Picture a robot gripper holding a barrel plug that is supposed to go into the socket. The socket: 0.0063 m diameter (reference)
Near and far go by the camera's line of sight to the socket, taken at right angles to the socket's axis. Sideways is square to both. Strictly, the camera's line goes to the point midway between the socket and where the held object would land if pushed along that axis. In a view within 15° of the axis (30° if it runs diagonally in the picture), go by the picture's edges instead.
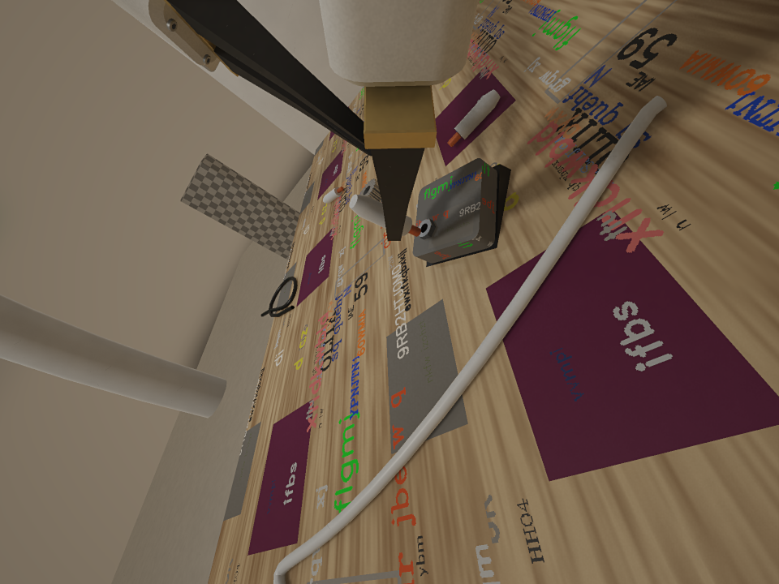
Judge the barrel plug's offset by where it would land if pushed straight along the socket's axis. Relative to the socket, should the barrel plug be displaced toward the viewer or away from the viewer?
Away from the viewer
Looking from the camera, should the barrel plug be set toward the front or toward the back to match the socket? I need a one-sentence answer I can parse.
It should be set toward the back.
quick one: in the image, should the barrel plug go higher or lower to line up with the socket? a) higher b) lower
a
